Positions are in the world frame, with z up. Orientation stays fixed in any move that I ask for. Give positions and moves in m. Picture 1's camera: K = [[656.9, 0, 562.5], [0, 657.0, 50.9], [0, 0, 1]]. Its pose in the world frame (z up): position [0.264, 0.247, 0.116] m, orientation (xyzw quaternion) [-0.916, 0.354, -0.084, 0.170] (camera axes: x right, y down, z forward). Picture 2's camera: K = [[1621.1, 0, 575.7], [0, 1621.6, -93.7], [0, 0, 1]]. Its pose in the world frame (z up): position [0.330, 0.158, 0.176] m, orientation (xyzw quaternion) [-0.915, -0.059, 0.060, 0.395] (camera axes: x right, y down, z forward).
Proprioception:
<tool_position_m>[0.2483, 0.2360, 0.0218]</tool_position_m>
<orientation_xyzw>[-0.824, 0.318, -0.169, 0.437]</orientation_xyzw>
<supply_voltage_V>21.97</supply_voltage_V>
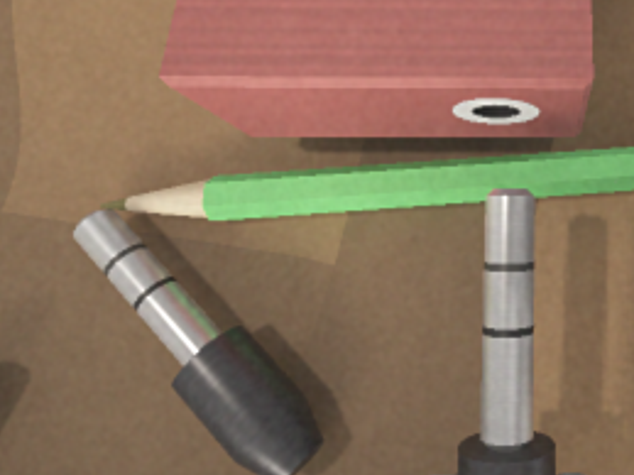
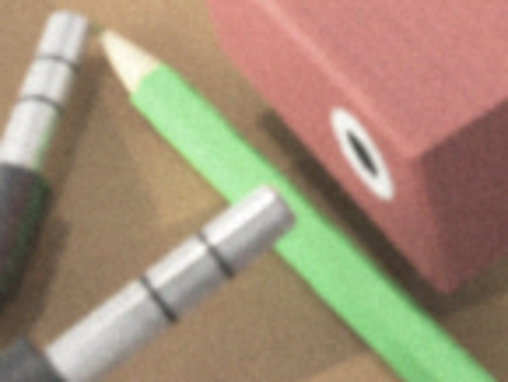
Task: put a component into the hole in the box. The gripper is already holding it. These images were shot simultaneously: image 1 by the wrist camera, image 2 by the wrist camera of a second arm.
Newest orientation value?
[-0.824, 0.318, -0.169, 0.437]
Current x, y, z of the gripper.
[0.2483, 0.2360, 0.0218]
